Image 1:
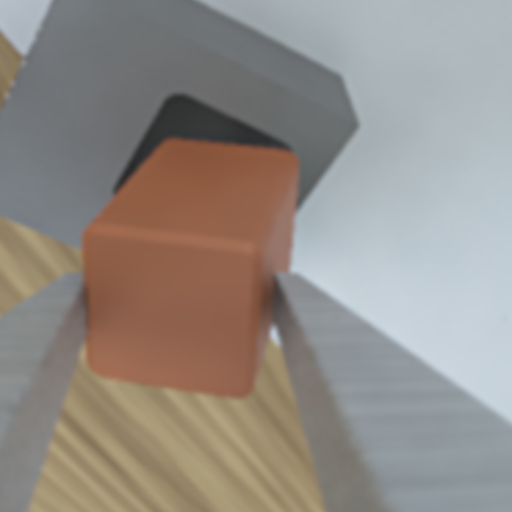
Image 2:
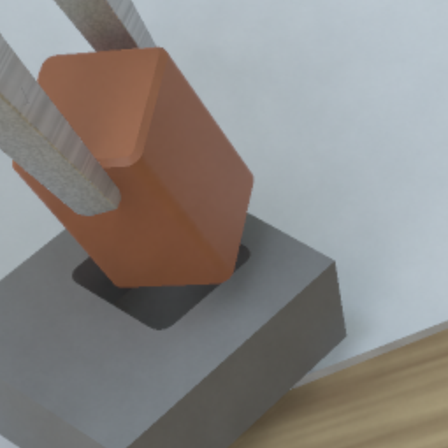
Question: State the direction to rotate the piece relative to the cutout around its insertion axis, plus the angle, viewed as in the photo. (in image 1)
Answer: clockwise, 28.3°

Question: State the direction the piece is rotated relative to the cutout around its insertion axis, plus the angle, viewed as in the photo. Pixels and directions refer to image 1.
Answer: counterclockwise, 28.3°

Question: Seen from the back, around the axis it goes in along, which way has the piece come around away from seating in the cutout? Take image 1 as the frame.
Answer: Counterclockwise

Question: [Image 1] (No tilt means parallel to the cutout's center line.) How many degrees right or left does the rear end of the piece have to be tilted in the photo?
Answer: 12.8° right.

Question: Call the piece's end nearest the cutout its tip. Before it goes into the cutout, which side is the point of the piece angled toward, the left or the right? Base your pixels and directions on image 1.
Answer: It's angled toward the right.

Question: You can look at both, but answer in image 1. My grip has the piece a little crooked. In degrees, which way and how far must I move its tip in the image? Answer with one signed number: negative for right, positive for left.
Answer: 12.8°

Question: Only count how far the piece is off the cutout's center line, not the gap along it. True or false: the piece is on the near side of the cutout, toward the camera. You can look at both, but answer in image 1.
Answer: False

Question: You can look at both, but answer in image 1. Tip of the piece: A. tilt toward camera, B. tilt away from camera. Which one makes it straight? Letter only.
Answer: A

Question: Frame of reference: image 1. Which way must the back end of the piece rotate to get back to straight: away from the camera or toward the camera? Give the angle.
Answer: Away from the camera, 12.5°

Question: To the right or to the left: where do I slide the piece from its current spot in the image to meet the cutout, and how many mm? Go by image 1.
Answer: To the left, 4.1 mm

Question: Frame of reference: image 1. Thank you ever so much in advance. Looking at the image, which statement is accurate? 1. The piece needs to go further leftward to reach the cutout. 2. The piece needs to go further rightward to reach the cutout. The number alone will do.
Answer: 1
